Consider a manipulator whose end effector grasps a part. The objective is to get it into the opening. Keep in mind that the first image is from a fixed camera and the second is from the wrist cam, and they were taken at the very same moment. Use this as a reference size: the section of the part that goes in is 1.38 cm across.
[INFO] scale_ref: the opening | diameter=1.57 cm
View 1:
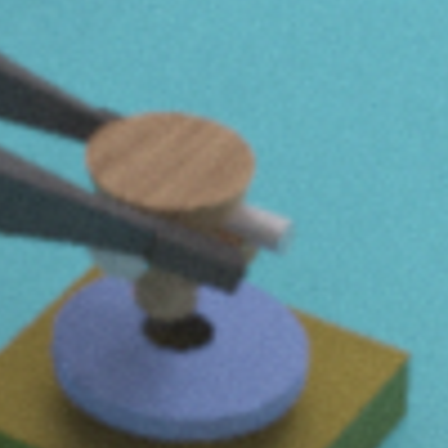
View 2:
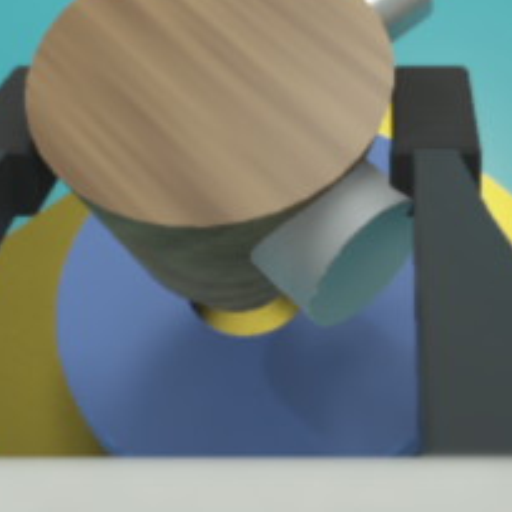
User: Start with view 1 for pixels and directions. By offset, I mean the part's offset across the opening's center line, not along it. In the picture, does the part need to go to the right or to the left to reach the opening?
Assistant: It needs to go to the right.
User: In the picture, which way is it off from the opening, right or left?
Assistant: left
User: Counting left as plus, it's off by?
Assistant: 3 mm
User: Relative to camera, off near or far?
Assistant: Near
